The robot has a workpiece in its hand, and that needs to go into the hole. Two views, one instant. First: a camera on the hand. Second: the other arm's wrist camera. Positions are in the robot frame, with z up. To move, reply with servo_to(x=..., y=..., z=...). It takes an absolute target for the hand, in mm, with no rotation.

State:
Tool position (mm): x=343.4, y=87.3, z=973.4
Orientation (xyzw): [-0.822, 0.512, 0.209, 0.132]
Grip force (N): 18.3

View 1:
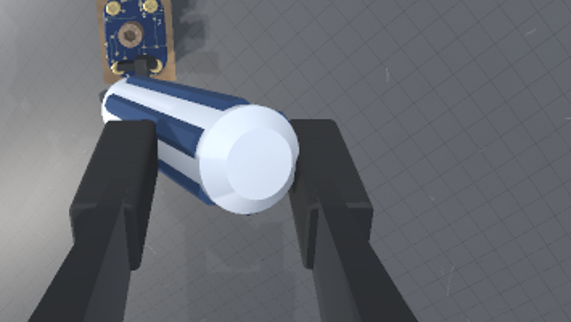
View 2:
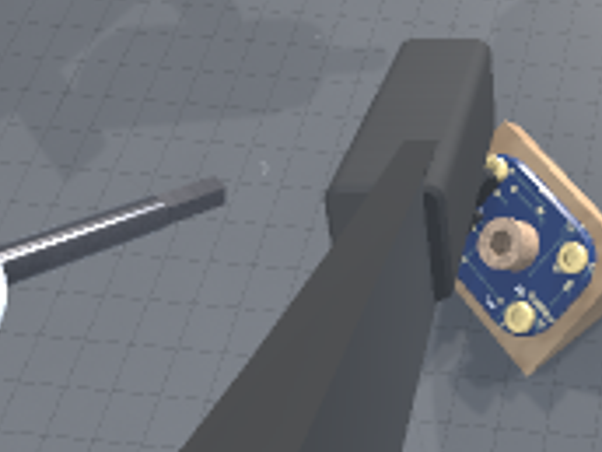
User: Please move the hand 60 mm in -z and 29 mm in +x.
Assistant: servo_to(x=372.4, y=87.3, z=913.4)
